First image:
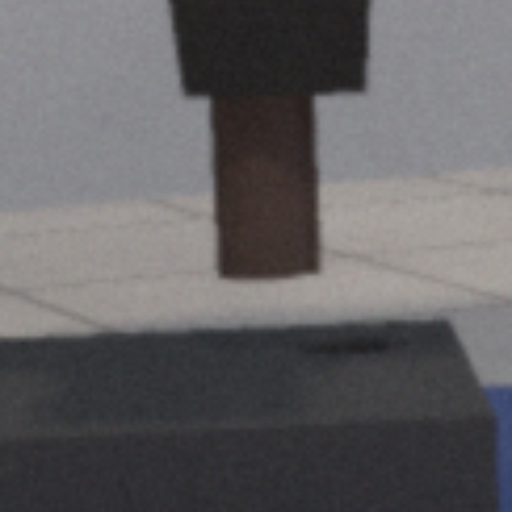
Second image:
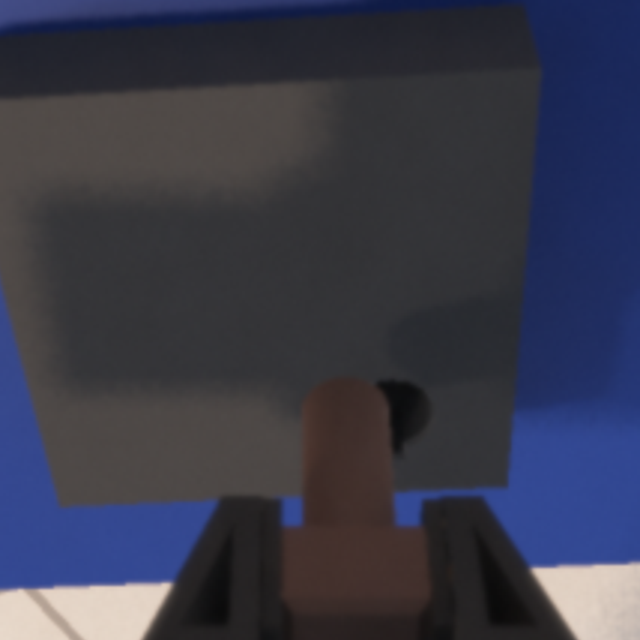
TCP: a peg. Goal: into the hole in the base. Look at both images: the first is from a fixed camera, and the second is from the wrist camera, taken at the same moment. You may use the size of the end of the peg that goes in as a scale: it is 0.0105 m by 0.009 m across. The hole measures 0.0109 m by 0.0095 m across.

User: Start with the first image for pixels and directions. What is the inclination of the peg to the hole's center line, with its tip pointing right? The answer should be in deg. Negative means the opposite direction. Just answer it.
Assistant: 0

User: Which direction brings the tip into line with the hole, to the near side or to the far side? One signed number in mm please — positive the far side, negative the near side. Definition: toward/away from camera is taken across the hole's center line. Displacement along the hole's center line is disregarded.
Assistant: 5.4

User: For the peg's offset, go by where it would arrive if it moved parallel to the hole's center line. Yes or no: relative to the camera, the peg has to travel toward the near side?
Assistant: No

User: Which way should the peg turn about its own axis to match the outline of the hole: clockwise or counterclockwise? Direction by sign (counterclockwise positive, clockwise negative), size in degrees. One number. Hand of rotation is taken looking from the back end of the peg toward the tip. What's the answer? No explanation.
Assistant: 3

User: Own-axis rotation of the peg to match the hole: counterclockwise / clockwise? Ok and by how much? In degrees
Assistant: counterclockwise, 3°
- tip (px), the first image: [262, 274]
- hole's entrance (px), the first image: [344, 345]
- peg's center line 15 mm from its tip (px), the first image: [256, 128]
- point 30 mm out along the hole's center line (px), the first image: [333, 60]
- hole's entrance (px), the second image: [390, 415]
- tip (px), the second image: [344, 411]
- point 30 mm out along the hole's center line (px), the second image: [406, 614]
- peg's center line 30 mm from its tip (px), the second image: [353, 629]
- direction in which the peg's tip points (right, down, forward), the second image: [0.00, -0.73, 0.68]
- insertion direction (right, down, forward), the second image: [0.00, -0.73, 0.68]
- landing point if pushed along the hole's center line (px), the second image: [342, 359]
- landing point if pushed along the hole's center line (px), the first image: [265, 358]
